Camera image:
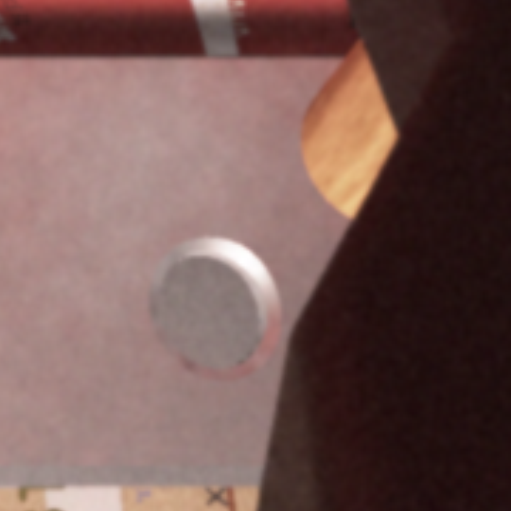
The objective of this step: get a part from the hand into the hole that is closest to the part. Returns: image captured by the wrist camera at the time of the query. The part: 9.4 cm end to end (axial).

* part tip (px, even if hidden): [377, 150]
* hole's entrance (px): [214, 307]
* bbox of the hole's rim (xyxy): [160, 250, 270, 367]
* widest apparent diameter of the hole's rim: 122 px
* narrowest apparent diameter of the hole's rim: 105 px
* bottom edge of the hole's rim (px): [221, 367]
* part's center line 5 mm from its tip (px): [388, 139]
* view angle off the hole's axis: 14.3 deg
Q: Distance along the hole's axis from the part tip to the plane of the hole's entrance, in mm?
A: Unclear when looking along the axis: about 57 to 82 mm. A side view would settle it.
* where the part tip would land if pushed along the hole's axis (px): [212, 250]
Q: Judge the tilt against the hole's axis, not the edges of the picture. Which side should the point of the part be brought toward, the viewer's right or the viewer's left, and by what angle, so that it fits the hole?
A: The viewer's left, 5.5°
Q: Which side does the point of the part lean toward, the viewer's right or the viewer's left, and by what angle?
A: The viewer's right, 5.5°
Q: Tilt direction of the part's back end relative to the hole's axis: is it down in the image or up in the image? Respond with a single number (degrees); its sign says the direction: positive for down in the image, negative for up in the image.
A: -0.6
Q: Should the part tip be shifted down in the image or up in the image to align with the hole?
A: down
